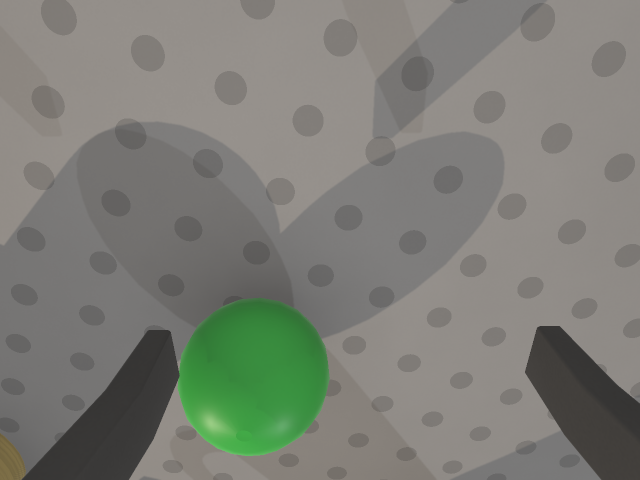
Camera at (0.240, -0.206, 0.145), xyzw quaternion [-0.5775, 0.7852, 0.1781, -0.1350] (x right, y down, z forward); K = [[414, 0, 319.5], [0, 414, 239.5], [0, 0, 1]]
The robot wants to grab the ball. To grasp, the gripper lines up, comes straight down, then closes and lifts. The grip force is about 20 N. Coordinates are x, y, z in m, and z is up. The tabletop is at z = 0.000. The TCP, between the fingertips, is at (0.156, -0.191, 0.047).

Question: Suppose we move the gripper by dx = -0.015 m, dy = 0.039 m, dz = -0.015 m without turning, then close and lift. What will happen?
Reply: It's held firmly, and lifts cleanly.

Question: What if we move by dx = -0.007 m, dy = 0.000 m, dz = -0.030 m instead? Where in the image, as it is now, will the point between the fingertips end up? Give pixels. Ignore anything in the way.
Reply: (351, 311)

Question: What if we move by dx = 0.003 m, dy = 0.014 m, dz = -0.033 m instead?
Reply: (308, 294)
